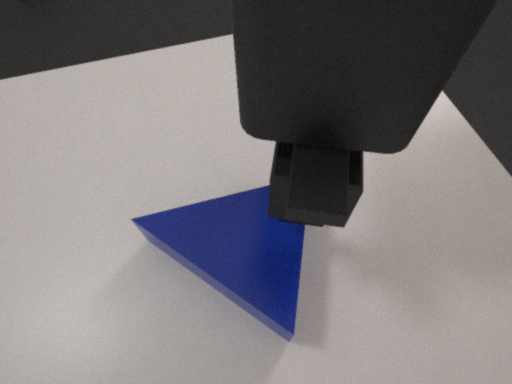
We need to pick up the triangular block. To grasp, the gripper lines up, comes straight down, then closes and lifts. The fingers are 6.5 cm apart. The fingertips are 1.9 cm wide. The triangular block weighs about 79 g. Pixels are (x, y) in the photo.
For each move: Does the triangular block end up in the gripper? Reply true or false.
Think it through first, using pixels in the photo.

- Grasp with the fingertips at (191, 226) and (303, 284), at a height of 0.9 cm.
Way in: a finger hits the triangular block at (186, 205).
Answer: false
